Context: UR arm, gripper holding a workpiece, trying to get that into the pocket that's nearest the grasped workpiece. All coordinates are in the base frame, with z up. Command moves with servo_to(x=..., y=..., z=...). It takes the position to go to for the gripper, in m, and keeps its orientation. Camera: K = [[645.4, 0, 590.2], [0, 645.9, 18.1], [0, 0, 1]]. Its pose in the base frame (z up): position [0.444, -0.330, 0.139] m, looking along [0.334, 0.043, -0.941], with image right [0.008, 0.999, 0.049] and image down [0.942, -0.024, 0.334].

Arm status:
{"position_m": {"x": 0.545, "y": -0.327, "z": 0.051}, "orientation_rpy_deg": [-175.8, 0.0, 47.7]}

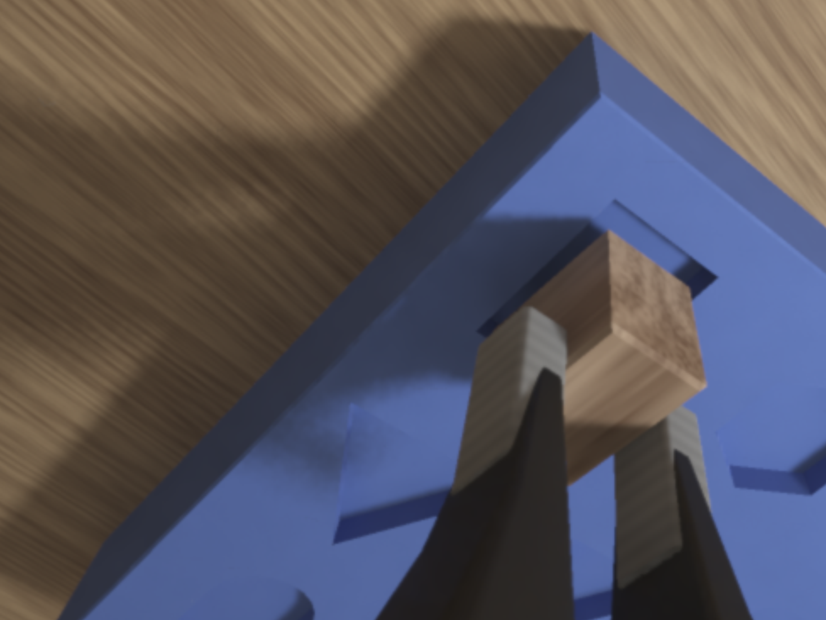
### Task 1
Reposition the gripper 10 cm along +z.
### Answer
servo_to(x=0.545, y=-0.327, z=0.151)

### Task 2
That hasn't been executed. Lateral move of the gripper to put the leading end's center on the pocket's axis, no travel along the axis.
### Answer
servo_to(x=0.546, y=-0.326, z=0.051)
